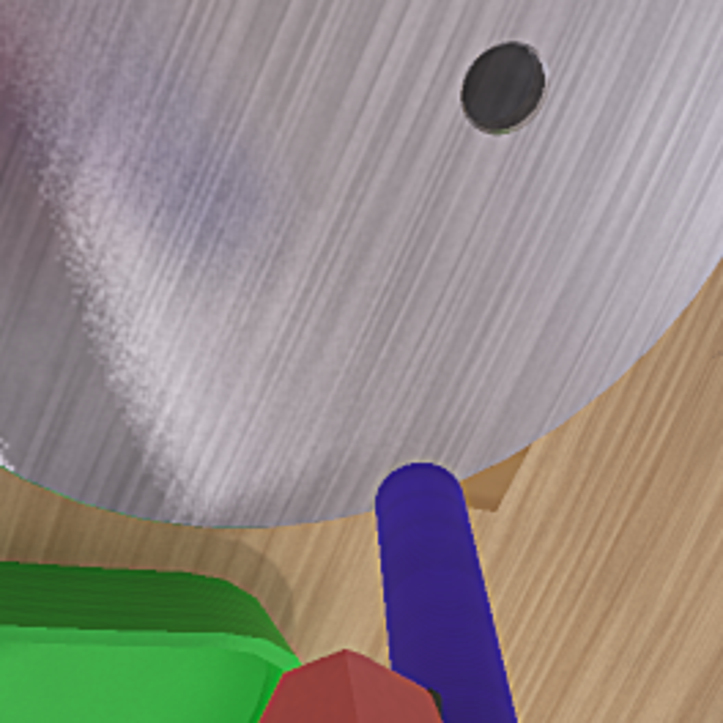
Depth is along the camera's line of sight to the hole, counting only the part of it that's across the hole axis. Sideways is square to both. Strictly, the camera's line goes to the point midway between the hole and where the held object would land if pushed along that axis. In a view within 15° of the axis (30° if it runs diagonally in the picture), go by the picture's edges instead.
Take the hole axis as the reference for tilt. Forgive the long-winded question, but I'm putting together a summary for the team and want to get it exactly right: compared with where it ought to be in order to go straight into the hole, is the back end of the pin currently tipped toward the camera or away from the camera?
Toward
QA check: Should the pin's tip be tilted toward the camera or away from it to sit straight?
The tip should be tilted 21° toward the camera.
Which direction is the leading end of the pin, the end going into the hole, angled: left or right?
right
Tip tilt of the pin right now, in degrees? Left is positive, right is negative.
-6°
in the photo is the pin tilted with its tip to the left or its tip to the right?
right
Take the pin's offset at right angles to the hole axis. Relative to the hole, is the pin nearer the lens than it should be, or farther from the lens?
Farther
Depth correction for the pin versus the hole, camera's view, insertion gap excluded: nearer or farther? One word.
nearer
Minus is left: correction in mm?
30.7 mm
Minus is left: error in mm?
-30.7 mm
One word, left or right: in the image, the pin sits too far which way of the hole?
left
